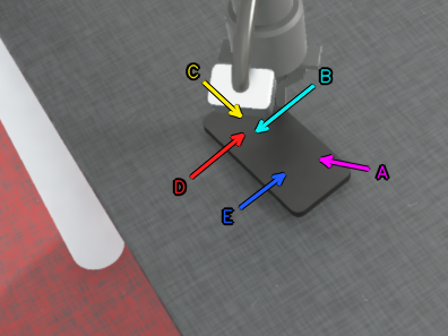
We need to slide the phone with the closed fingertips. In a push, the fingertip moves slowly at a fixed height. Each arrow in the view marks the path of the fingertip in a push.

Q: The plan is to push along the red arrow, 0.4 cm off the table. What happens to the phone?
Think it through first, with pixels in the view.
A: The push goes from (191, 176) to (242, 135).
In the view, it goes mostly right.
The center of mass is at (275, 148).
The push's line passes above the center of mass.
Pushing right, above the center of mass, turns it clockwise.
Answer: It slides, and turns clockwise by about 20° (seen from above).
